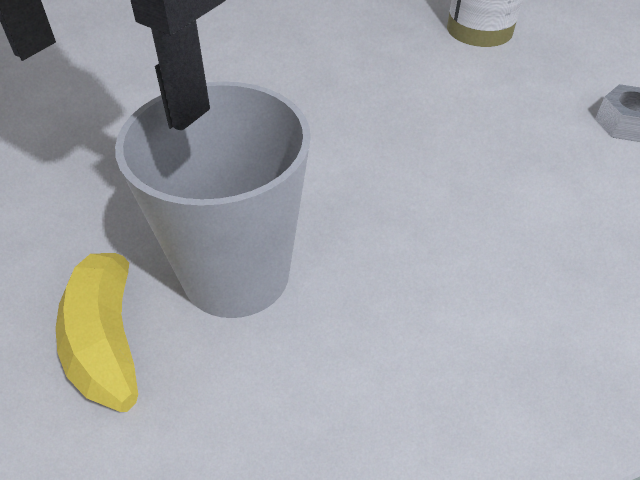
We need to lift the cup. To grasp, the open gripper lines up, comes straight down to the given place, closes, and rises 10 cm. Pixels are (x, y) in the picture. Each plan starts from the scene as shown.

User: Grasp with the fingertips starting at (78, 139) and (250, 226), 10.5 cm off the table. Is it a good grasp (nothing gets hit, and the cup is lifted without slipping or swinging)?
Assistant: No.

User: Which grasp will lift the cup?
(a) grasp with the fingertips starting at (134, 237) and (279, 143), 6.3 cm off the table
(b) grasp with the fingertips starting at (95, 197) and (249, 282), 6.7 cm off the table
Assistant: (a)

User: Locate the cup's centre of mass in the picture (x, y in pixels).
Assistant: (227, 217)

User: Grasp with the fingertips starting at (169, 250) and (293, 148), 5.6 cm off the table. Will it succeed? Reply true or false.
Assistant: false

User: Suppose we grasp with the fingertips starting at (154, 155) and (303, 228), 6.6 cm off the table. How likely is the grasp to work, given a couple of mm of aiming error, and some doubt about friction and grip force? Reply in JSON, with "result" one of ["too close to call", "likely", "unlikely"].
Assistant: {"result": "likely"}

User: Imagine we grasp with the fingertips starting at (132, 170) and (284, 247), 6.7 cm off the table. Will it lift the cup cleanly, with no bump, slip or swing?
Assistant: Yes.

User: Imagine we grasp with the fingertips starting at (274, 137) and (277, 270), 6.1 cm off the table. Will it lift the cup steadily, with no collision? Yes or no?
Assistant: Yes

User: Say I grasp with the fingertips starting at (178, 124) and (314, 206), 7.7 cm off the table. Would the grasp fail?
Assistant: No

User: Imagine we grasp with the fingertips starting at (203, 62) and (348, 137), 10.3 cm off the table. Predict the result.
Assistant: The fingers miss it, and close on air.

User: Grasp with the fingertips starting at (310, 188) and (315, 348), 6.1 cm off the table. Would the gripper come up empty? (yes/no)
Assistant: yes
